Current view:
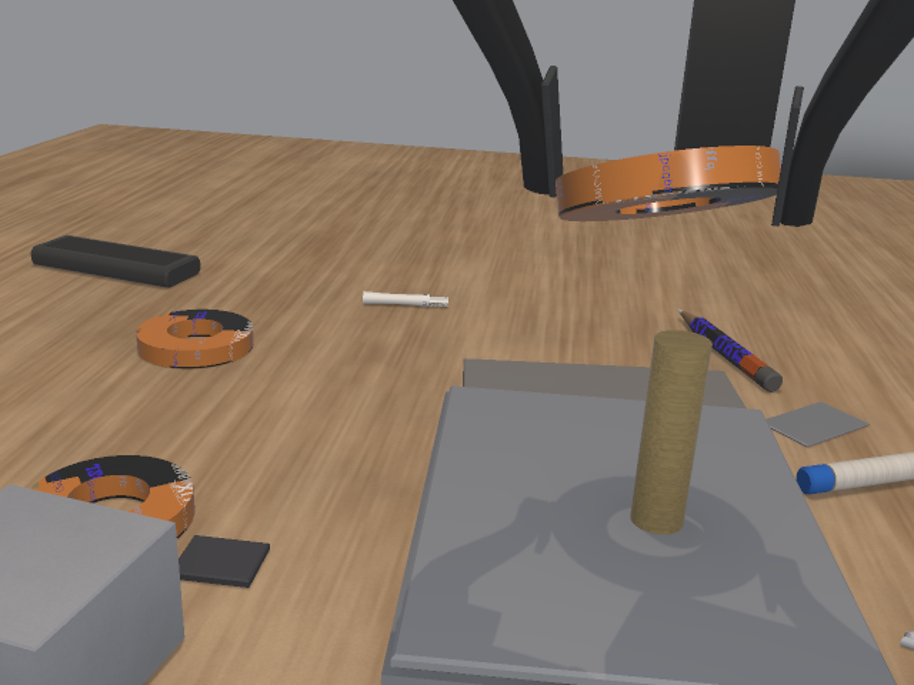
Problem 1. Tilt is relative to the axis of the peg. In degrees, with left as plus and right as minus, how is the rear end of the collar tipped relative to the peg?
+13.0°
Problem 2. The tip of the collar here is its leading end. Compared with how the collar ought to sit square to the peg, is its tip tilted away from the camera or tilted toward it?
Toward it
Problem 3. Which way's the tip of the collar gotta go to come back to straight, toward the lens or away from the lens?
Away
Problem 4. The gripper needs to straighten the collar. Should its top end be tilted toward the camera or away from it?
toward
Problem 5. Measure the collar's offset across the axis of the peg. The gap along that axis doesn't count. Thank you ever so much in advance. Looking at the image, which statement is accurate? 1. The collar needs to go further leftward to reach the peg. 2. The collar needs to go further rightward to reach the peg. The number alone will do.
2
